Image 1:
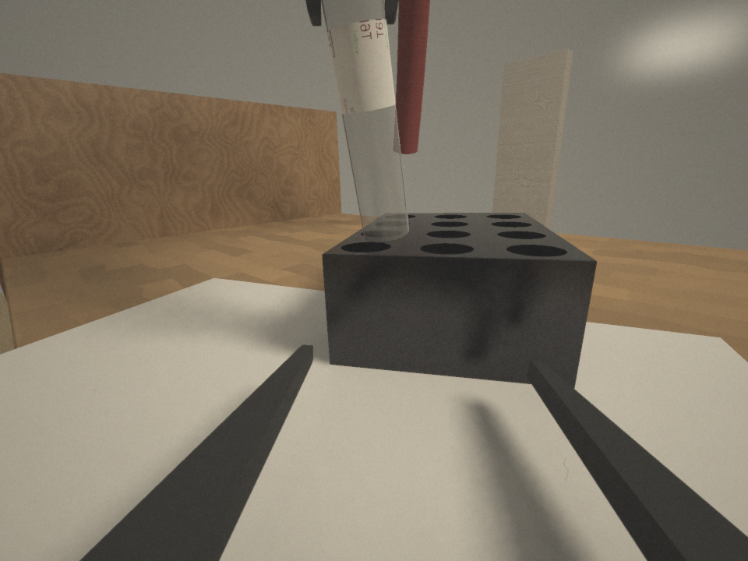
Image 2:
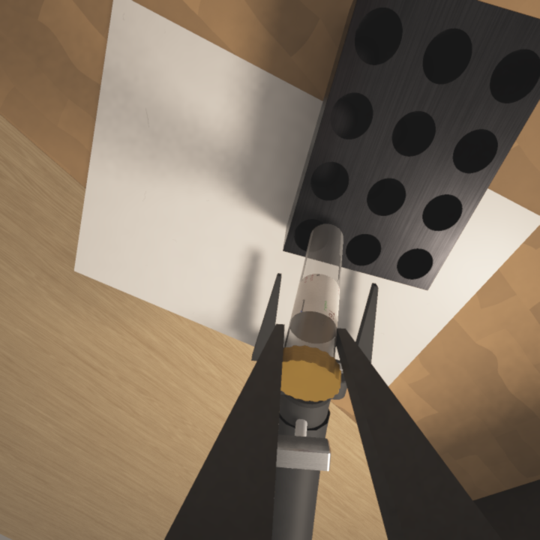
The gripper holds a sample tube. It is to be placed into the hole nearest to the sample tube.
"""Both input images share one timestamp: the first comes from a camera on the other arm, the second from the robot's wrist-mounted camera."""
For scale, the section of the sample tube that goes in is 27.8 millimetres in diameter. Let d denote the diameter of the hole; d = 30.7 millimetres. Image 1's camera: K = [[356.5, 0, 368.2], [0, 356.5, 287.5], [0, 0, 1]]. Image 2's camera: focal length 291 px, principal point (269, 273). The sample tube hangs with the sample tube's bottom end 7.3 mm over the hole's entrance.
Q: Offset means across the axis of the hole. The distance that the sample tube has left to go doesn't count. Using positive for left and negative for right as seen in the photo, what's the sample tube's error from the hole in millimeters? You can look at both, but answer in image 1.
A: -13 mm
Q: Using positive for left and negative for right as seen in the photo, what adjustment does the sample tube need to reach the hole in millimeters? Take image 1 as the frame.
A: +13 mm
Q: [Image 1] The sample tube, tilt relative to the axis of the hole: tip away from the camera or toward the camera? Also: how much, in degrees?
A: 12.4° away
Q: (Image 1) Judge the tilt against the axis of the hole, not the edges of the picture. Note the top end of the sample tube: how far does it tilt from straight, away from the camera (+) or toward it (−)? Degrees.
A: -12.4°
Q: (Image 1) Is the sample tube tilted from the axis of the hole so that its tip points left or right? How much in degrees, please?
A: 7.3° right
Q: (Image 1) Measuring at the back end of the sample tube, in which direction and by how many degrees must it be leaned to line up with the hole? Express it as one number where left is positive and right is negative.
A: -7.3°
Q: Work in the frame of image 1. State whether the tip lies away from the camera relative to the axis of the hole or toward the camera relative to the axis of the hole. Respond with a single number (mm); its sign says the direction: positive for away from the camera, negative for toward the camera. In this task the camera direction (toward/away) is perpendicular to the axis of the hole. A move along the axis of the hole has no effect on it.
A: 2
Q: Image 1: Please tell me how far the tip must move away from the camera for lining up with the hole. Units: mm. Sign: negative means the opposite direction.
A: -2
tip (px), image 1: (386, 234)
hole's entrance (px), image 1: (366, 246)
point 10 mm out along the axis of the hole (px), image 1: (365, 230)
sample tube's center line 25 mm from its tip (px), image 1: (380, 193)
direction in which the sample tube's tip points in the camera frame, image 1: [0.16, 0.85, 0.50]
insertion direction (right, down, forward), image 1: [0.03, 0.95, 0.31]
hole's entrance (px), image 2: (311, 236)
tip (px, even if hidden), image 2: (326, 237)
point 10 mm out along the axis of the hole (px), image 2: (311, 239)
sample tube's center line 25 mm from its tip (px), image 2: (324, 253)
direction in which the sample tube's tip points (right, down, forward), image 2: [0.23, -0.61, 0.76]
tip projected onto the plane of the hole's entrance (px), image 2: (326, 235)
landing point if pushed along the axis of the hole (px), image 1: (386, 245)
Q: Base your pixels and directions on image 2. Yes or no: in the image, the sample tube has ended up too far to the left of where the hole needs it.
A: No
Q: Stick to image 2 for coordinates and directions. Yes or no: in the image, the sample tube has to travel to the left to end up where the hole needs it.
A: Yes
